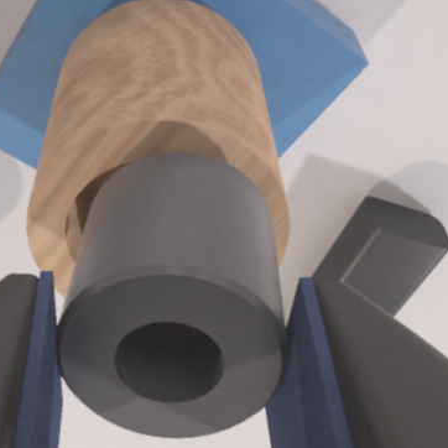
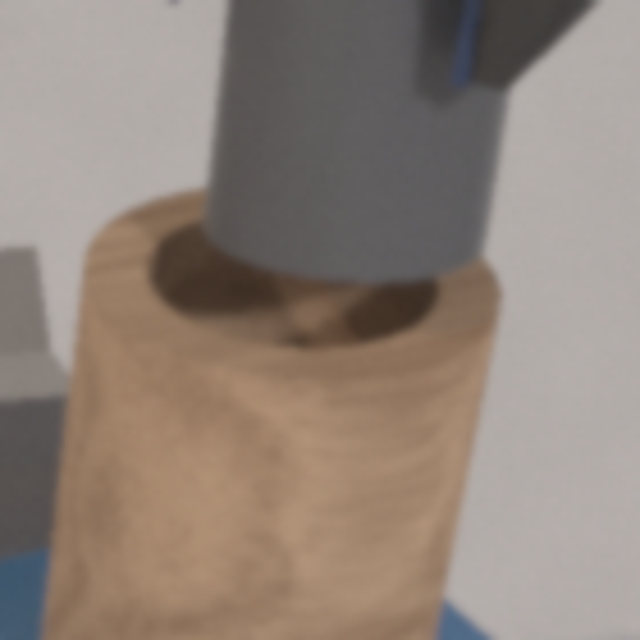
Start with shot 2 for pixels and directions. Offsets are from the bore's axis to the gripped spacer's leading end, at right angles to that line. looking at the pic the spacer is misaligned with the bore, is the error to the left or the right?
to the right
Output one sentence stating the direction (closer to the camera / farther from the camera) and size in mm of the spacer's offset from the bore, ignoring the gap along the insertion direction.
The spacer is 1.7 mm farther from the camera.
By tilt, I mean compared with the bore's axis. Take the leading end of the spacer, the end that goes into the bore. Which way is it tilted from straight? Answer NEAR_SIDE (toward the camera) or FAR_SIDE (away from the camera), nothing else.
NEAR_SIDE
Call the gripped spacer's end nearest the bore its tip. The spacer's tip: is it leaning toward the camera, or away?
toward
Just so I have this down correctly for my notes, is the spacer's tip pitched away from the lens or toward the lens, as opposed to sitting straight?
Toward
